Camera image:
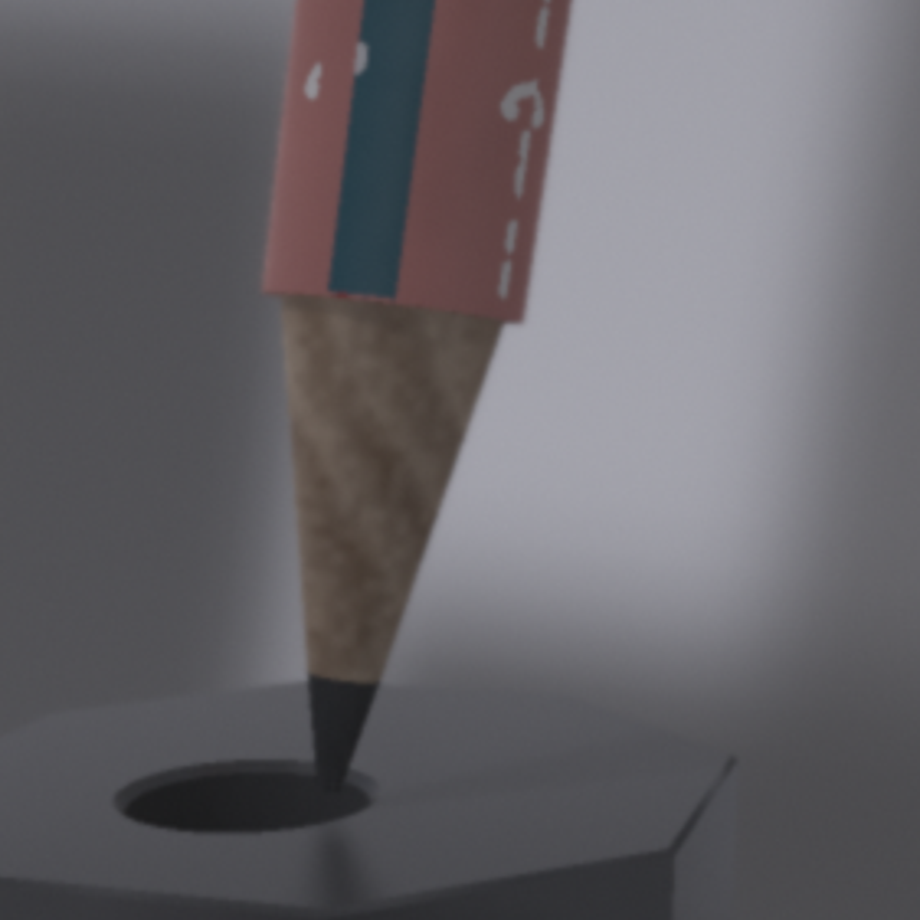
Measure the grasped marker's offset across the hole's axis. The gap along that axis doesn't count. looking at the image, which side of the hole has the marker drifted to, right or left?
right
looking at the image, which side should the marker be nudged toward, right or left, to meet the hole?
left
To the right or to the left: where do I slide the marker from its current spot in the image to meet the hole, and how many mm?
To the left, 5 mm
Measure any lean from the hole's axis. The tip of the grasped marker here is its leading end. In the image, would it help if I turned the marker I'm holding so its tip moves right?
Yes
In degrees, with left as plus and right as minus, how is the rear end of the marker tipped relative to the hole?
-9°
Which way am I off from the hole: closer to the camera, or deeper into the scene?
Closer to the camera.
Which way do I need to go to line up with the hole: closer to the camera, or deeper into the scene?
Deeper into the scene.
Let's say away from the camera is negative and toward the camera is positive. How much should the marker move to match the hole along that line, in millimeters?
-4 mm
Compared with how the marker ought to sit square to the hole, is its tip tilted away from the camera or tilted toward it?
Toward it
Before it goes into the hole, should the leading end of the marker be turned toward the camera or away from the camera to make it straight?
away
